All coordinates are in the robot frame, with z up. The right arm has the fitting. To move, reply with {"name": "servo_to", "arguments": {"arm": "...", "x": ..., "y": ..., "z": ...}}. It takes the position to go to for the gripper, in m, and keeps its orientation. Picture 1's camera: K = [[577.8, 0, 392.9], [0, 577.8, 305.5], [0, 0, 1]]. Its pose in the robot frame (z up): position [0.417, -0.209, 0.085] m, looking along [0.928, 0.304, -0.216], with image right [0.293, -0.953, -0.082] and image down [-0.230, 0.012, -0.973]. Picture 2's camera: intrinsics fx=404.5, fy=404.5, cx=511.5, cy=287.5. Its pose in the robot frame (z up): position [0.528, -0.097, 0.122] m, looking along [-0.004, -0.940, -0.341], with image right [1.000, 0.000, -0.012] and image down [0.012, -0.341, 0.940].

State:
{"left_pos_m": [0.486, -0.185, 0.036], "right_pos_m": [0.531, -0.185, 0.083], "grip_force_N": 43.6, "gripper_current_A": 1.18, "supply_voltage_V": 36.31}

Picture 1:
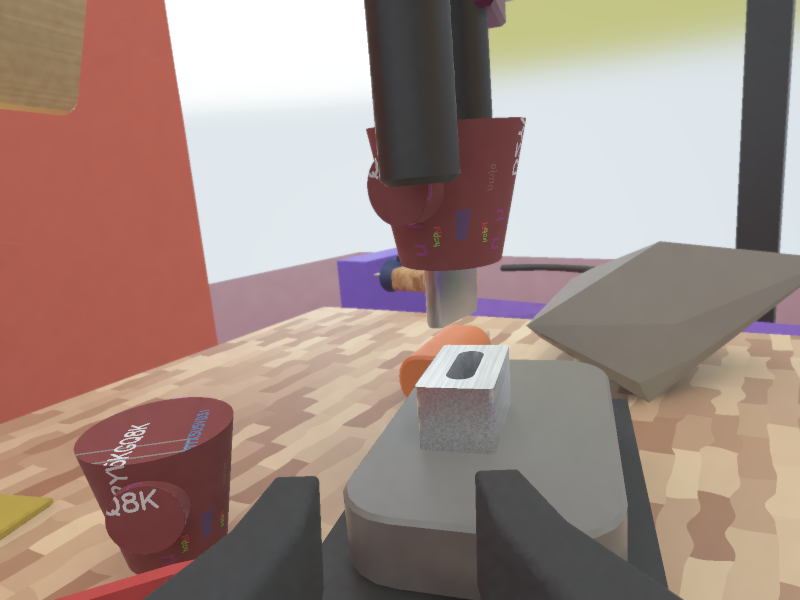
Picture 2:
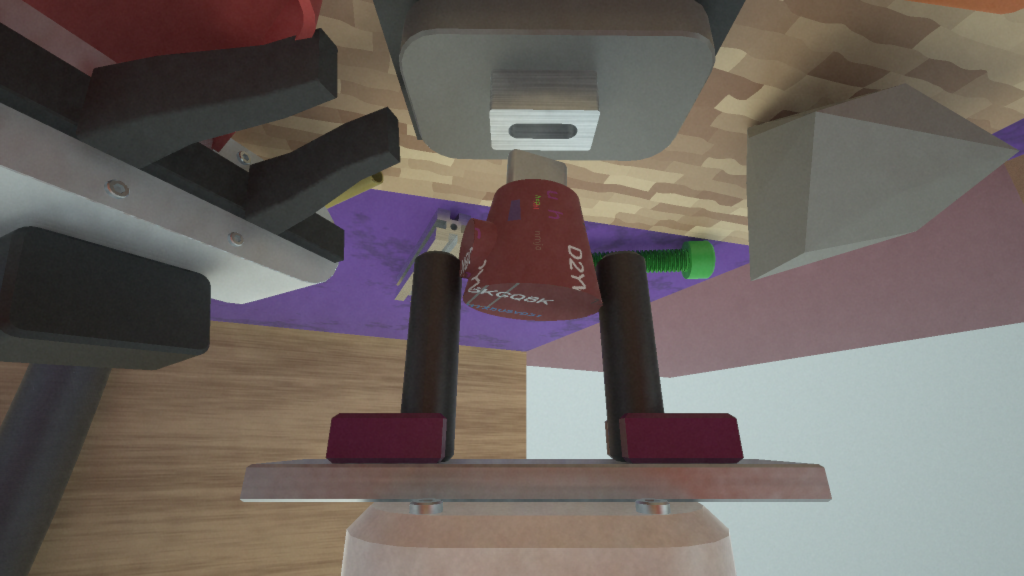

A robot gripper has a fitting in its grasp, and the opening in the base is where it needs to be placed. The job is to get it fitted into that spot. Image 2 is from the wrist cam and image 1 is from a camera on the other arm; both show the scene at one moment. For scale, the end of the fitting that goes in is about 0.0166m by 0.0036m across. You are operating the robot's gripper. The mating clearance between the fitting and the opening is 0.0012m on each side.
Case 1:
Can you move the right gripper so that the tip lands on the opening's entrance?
{"name": "servo_to", "arguments": {"arm": "right", "x": 0.532, "y": -0.187, "z": 0.072}}
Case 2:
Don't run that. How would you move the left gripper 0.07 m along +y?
{"name": "servo_to", "arguments": {"arm": "left", "x": 0.486, "y": -0.115, "z": 0.036}}
